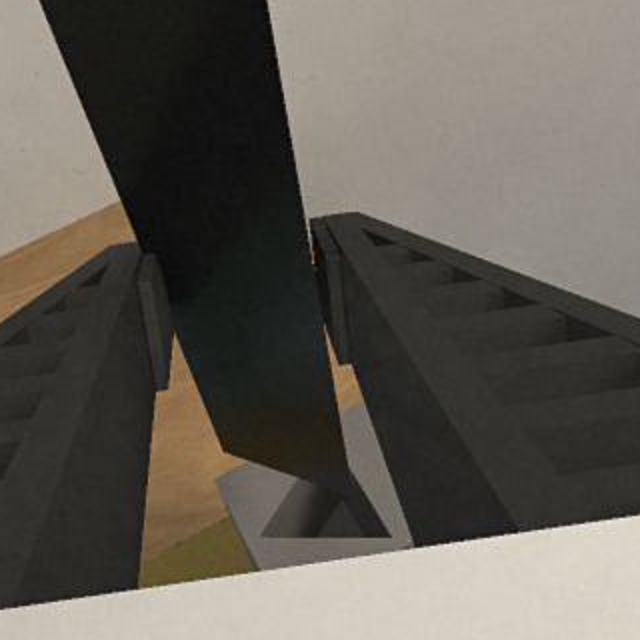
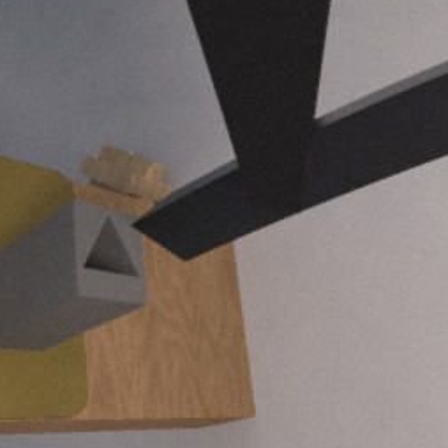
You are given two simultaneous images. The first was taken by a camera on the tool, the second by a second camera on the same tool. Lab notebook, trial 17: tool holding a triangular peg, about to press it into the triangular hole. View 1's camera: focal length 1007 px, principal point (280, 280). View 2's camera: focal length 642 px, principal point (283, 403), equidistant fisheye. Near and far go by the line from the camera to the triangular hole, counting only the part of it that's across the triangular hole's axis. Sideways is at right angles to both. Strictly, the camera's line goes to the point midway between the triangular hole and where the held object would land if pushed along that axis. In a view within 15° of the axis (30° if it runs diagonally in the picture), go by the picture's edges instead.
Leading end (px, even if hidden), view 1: (303, 440)
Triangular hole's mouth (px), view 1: (325, 500)
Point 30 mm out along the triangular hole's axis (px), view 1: (307, 423)
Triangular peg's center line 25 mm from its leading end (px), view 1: (283, 362)
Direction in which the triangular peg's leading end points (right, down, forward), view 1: [0.13, 0.57, 0.81]
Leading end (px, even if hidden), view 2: (160, 227)
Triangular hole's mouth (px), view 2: (111, 253)
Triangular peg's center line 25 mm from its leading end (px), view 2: (222, 196)
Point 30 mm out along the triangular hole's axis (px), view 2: (175, 218)
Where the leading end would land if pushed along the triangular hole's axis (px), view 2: (115, 251)
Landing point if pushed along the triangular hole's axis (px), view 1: (317, 494)
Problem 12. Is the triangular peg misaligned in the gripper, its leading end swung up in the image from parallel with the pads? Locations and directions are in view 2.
No
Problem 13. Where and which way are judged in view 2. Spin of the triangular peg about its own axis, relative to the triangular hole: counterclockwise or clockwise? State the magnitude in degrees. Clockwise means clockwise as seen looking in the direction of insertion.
20 degrees clockwise
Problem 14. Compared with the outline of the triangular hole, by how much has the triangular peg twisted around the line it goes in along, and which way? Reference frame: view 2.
Clockwise, 20°.
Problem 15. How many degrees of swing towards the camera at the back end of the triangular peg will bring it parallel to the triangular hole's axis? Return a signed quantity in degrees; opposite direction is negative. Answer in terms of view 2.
0
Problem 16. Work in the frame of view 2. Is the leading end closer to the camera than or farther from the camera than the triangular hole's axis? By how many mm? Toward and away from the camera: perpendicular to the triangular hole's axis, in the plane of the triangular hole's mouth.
2.0 mm farther
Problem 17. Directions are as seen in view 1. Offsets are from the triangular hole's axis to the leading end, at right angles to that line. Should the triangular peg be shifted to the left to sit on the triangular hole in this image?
No
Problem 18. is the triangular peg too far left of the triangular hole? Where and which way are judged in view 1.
yes
